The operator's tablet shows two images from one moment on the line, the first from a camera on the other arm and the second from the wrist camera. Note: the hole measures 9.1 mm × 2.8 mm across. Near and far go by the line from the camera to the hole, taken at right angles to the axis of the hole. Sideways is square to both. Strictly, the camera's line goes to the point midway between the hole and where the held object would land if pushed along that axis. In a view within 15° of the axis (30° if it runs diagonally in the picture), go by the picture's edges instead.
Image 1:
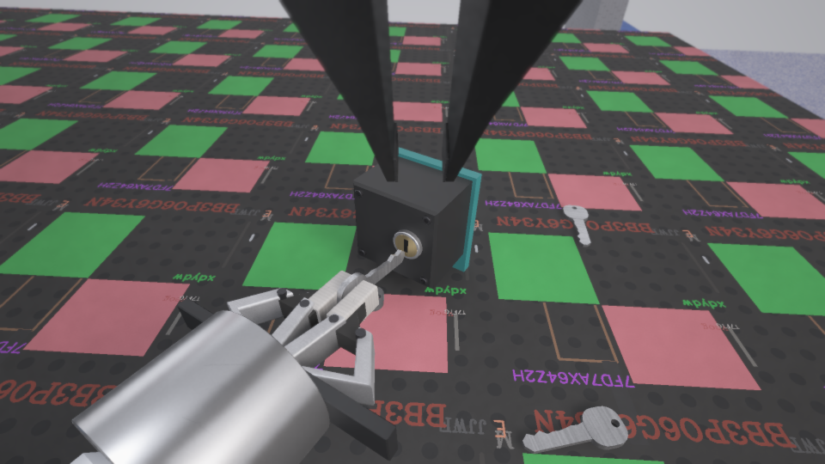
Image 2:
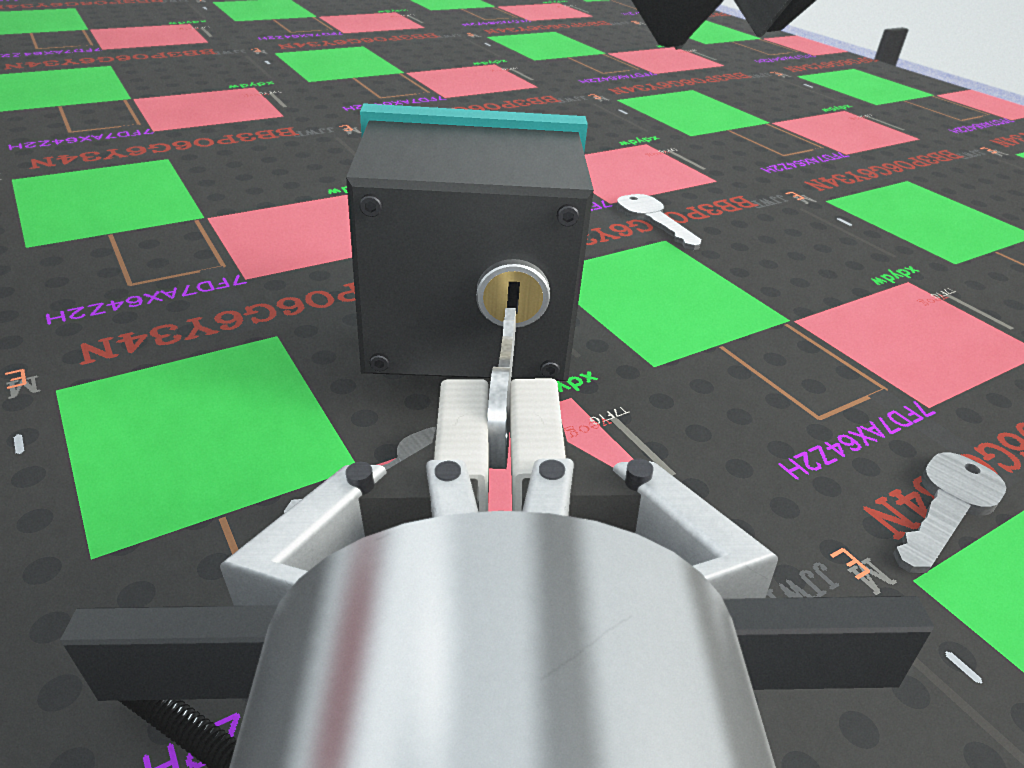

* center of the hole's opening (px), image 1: [405, 246]
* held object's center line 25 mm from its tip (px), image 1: [373, 276]

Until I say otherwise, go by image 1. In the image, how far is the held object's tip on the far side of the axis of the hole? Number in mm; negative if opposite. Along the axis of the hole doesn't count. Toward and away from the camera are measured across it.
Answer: 3
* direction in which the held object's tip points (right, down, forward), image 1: [0.60, -0.45, 0.66]

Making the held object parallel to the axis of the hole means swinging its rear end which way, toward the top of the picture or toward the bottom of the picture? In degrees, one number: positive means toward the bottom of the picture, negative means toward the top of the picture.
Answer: 4.7
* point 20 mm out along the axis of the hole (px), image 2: [515, 344]

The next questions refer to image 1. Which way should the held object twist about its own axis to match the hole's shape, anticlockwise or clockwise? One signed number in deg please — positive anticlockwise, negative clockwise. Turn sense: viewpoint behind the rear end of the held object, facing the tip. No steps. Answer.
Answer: -3.4

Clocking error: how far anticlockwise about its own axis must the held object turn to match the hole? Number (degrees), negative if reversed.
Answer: -3.4
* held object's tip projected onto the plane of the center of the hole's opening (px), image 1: [405, 251]
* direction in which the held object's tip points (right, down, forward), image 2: [0.05, -0.58, 0.81]
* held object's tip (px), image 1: [403, 253]
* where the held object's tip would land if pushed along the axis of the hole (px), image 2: [510, 311]
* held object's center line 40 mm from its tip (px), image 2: [500, 415]
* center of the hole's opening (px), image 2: [513, 297]
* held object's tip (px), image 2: [510, 315]

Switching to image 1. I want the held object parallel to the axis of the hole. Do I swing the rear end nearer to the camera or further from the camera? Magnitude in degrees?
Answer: nearer, 0.7°
